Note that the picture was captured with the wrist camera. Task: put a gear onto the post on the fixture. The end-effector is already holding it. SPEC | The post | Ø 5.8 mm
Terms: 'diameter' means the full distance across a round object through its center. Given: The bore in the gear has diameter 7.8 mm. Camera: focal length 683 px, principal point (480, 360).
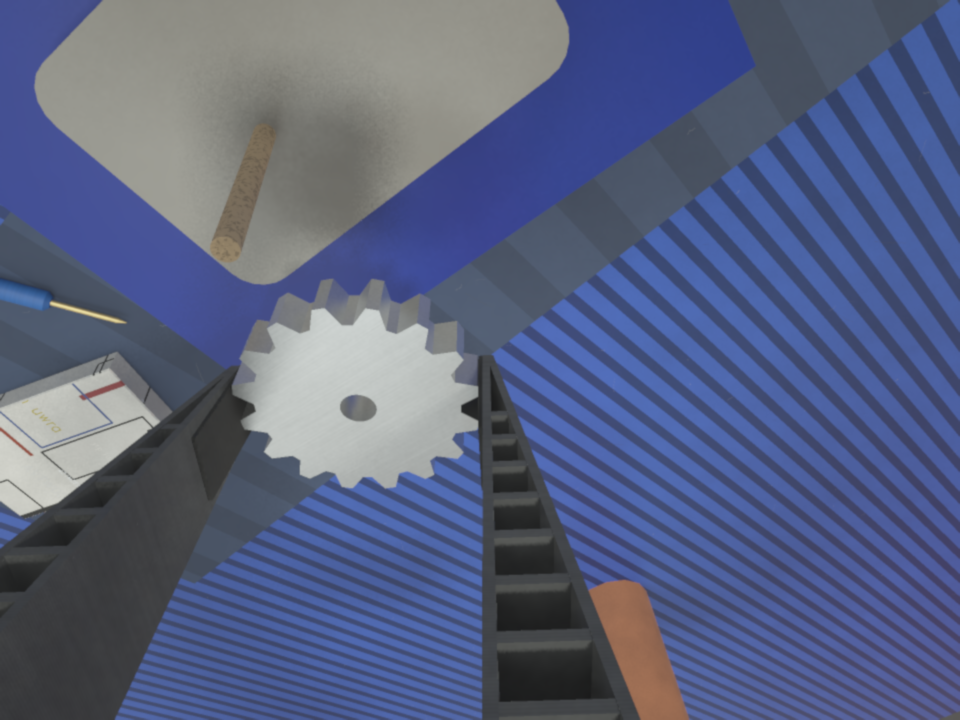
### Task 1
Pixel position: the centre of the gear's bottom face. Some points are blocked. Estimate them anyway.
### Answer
(364, 376)
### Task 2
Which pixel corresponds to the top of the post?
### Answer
(225, 249)
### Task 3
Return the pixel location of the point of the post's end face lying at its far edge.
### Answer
(224, 262)
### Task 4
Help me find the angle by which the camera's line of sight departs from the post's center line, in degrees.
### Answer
32 deg
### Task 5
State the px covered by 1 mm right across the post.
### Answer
5.4
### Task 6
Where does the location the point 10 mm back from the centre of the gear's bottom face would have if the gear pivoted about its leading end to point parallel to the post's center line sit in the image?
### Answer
(363, 407)
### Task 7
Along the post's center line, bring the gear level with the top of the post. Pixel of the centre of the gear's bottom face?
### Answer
(364, 363)
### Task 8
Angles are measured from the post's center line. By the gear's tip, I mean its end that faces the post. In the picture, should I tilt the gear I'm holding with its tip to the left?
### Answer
Yes
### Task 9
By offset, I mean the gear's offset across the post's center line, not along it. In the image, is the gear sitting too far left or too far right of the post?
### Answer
Right
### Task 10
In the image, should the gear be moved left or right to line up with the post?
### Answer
Left
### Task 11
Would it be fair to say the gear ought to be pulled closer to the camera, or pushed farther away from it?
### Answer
pulled
